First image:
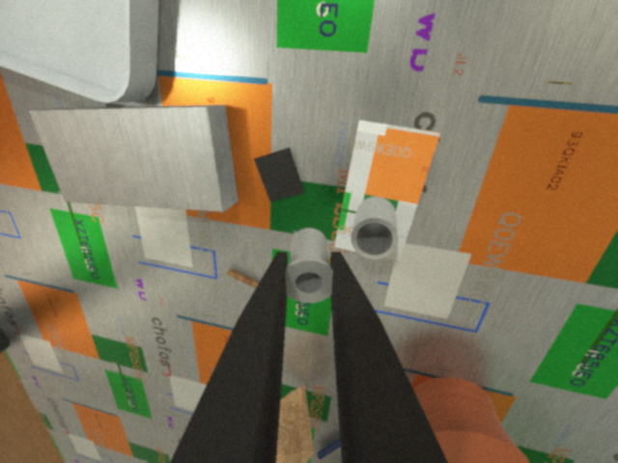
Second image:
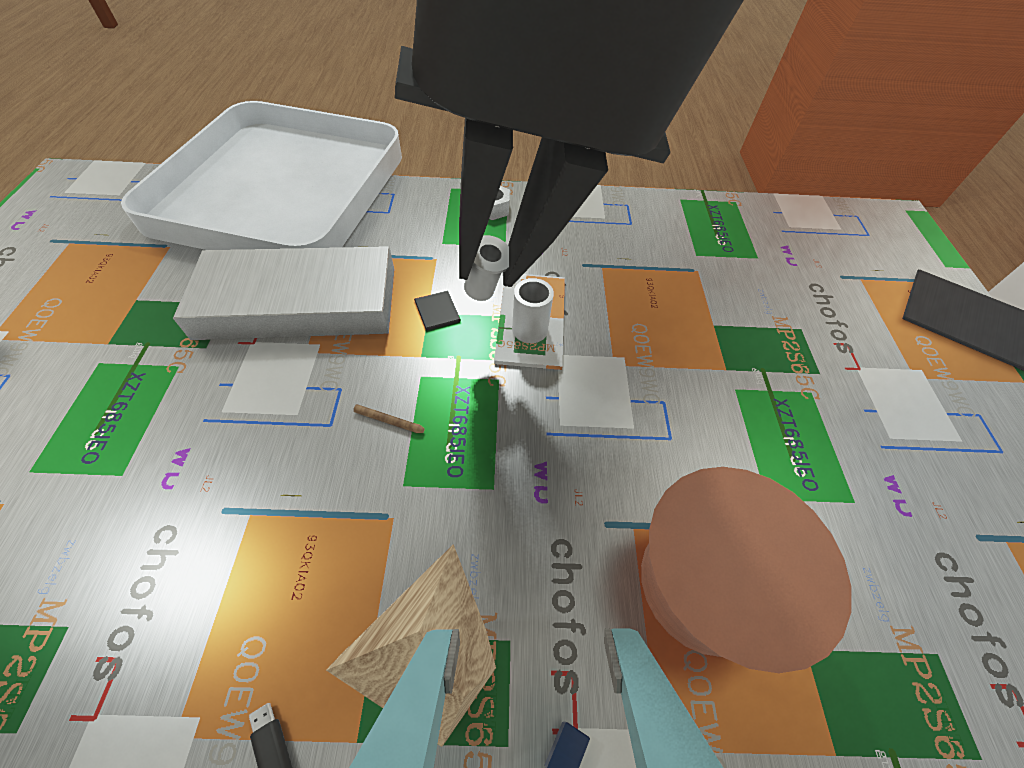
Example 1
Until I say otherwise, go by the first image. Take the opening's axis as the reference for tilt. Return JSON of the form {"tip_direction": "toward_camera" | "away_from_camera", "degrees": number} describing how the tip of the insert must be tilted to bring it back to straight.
{"tip_direction": "away_from_camera", "degrees": 5}

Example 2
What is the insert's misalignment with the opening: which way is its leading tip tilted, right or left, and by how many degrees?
Left, 14 degrees

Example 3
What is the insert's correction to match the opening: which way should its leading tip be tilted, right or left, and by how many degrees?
Right, 14 degrees

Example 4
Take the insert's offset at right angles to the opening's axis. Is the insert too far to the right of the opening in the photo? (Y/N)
N

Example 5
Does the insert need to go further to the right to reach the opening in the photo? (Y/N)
Y

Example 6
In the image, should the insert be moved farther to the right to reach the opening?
Yes

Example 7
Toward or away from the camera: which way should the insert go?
Toward the camera

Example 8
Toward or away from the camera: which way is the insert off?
Away from the camera
